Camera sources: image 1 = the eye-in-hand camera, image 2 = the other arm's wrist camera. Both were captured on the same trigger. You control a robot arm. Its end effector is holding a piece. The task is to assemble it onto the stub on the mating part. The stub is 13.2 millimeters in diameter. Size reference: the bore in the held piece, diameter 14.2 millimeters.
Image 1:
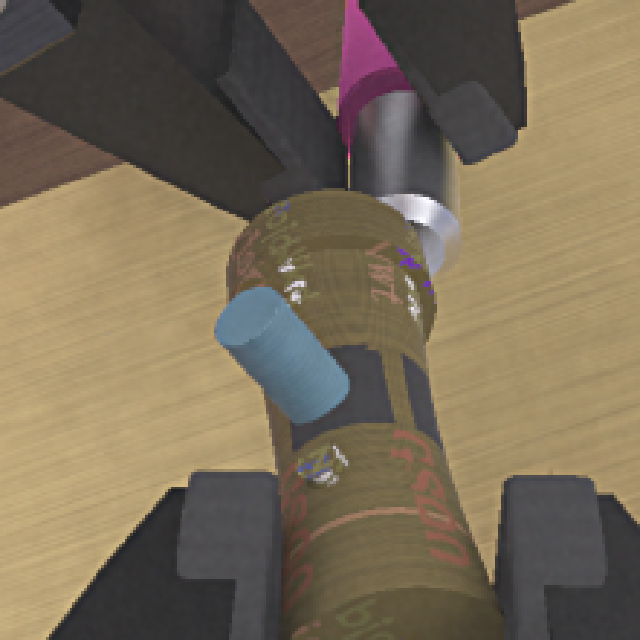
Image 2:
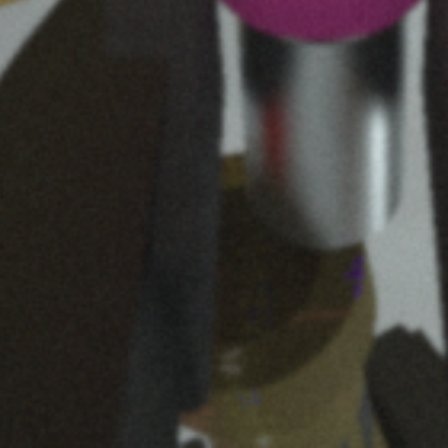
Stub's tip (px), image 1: (403, 253)
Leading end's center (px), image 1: (325, 270)
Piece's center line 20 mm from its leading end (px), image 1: (348, 398)
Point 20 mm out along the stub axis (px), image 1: (404, 377)
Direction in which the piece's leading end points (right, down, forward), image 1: [-0.12, -0.63, 0.77]
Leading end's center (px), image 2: (236, 261)
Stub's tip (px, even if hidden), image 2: (325, 195)
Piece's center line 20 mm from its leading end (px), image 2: (276, 378)
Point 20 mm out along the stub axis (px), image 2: (327, 336)
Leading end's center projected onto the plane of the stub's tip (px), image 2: (234, 238)
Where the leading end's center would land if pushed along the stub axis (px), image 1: (326, 254)
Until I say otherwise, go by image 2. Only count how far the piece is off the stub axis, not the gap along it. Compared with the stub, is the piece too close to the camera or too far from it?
Too close
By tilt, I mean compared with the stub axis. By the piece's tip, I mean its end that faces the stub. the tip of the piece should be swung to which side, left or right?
right
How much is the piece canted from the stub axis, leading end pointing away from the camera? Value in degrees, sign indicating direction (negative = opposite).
-5
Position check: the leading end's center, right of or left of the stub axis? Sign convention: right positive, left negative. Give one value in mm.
-8
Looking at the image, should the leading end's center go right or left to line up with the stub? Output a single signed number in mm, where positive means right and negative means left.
8
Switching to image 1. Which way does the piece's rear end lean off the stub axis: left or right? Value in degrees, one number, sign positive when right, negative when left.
9
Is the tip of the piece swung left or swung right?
It's swung left.
